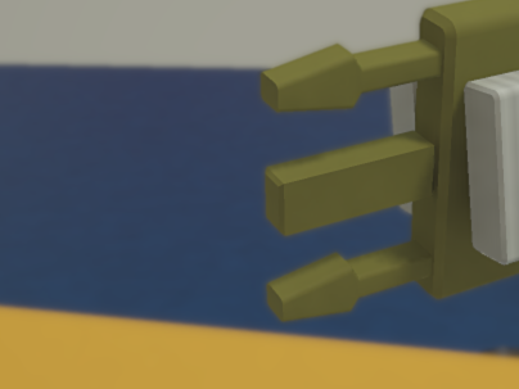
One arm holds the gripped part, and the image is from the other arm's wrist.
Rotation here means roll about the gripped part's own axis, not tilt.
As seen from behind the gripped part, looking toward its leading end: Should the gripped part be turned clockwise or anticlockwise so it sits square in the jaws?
Clockwise

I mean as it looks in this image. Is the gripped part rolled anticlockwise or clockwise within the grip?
Clockwise

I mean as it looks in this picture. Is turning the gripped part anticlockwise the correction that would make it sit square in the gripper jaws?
Yes
